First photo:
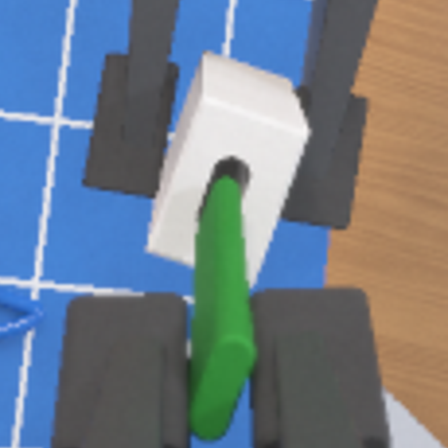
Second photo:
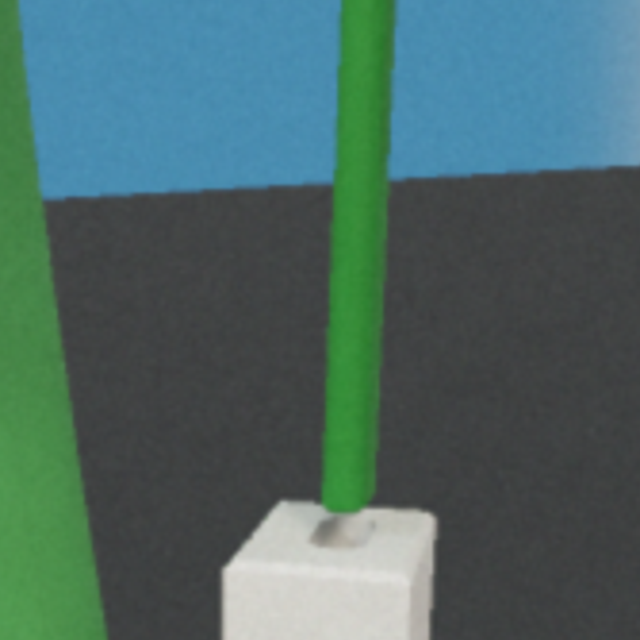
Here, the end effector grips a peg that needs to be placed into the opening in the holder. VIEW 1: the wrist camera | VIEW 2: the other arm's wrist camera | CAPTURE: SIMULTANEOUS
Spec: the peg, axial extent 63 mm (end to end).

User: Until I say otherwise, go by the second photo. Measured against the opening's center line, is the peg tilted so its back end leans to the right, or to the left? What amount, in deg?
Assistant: 0°

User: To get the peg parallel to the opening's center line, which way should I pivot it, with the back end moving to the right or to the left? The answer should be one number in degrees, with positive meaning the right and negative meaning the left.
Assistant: 0

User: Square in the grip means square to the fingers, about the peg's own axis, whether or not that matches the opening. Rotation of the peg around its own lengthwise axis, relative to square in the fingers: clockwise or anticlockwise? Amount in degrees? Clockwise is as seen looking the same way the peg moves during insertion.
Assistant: 21° clockwise

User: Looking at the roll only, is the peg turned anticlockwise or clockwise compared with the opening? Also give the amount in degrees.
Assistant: 0°

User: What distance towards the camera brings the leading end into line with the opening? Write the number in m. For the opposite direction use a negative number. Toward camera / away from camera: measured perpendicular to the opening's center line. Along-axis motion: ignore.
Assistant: 0.002

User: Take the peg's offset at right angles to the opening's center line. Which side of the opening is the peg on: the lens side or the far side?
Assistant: the far side

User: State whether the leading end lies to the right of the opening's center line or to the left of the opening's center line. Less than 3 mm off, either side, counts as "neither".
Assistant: neither

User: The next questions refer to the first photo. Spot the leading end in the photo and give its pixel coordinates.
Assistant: (217, 213)

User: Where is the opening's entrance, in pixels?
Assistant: (223, 197)

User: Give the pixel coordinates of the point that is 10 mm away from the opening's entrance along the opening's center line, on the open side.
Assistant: (223, 216)

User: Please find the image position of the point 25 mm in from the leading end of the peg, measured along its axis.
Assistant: (218, 267)

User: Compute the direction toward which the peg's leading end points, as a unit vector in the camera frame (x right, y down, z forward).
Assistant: [-0.04, -0.10, 0.99]

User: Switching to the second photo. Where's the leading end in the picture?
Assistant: (348, 502)

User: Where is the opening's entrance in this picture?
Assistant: (343, 532)

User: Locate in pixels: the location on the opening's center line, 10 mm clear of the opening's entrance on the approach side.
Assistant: (348, 410)

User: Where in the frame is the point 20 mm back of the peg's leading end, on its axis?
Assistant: (358, 254)

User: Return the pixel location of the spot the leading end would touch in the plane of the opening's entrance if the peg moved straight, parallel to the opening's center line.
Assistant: (347, 527)

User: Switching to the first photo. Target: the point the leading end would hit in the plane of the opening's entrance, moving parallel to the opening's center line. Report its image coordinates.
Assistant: (217, 209)
